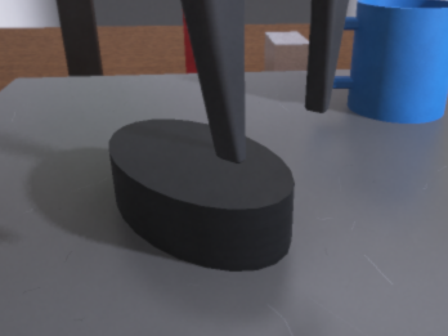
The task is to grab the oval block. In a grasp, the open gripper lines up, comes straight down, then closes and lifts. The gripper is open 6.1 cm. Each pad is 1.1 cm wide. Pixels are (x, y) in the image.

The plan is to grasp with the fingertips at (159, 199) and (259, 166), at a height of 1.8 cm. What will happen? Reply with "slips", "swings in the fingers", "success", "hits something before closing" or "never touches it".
hits something before closing
